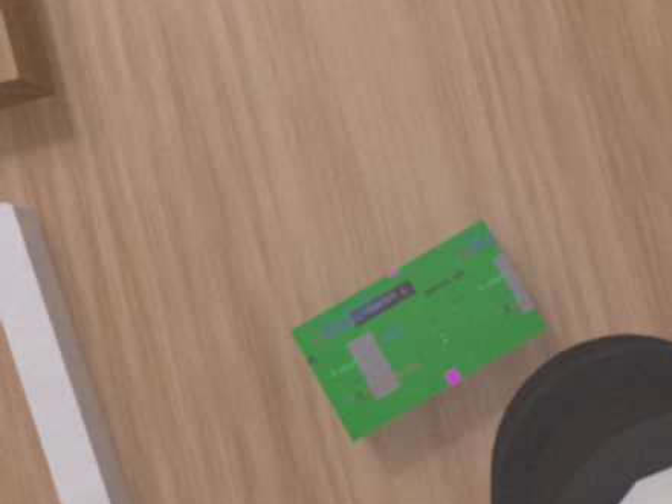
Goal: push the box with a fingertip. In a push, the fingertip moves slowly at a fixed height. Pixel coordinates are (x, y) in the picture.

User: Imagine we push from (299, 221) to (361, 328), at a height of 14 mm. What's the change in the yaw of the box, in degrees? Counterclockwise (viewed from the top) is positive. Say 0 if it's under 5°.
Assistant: 16

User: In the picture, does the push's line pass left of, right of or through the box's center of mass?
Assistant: Left of it

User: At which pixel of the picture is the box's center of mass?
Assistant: (421, 328)

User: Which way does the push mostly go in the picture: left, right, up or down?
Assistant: down
